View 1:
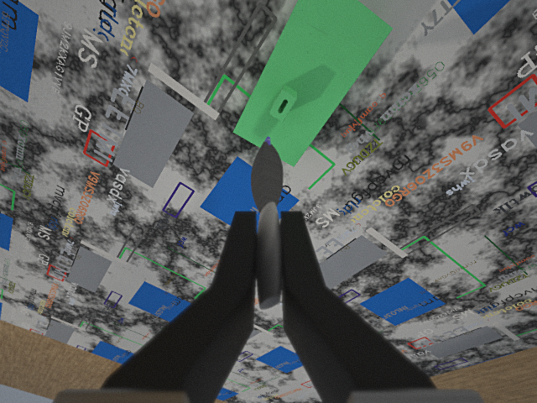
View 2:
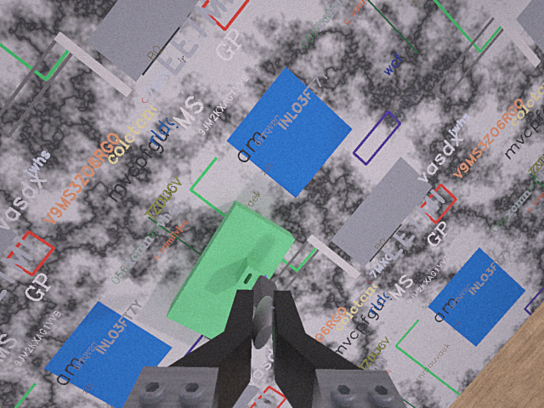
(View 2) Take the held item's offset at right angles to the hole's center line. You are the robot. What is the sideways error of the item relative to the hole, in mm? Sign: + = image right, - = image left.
+8.7 mm
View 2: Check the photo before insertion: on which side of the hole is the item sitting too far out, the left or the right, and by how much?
The right, 8.7 mm
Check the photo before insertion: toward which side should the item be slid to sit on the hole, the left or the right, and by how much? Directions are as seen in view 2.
The left, 8.7 mm
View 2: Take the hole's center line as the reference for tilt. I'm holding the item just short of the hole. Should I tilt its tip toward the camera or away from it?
Toward the camera.
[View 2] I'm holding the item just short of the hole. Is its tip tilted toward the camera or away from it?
Away from the camera.
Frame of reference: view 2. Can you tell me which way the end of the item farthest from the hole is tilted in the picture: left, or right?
Left
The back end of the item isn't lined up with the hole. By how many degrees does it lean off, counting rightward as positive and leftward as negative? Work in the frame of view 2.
-4°
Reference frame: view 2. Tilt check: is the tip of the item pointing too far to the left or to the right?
right
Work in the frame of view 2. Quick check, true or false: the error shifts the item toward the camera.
True
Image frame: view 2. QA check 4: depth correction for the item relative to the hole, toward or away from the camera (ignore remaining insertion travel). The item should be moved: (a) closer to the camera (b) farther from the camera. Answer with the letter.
b
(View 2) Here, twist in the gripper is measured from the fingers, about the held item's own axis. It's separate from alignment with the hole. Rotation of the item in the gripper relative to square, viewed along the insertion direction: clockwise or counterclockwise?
Clockwise
